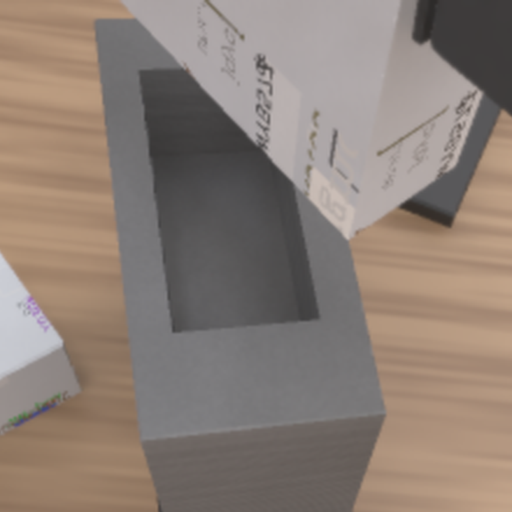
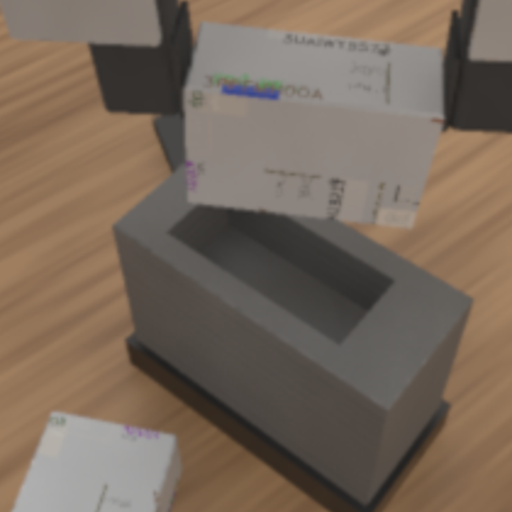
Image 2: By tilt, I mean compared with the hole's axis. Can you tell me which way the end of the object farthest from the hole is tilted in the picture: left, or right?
Right
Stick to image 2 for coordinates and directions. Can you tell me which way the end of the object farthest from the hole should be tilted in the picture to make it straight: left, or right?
Left
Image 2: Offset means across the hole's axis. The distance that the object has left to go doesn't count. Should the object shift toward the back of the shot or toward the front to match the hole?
Toward the front
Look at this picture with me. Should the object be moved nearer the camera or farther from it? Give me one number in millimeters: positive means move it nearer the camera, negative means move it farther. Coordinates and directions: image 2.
+6.1 mm
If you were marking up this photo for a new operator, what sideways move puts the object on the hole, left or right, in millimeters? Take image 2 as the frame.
Left, 4.5 mm
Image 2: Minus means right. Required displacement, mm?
4.5 mm
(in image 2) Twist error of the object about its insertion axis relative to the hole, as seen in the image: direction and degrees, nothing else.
counterclockwise 32°
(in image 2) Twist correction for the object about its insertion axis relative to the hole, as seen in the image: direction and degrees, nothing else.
clockwise 32°
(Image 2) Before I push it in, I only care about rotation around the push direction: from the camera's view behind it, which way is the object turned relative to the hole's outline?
Counterclockwise
